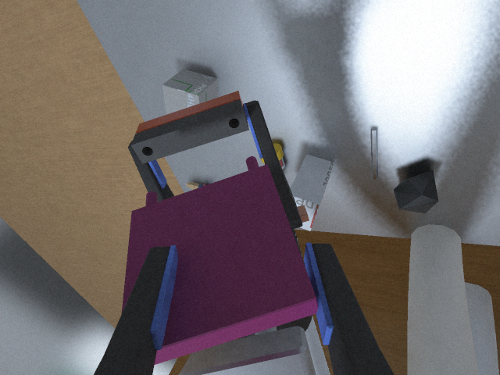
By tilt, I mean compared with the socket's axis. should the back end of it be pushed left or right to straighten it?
left
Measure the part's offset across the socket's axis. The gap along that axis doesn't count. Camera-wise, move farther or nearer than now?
Nearer
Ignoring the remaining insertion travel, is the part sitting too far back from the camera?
Yes.
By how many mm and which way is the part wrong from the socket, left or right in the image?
6.4 mm right
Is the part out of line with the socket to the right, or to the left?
right
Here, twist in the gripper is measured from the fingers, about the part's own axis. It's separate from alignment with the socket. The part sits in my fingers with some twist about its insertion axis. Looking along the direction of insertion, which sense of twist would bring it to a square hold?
Clockwise
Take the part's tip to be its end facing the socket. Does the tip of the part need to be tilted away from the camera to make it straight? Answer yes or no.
yes
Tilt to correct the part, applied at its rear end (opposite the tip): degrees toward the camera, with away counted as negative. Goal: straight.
5°
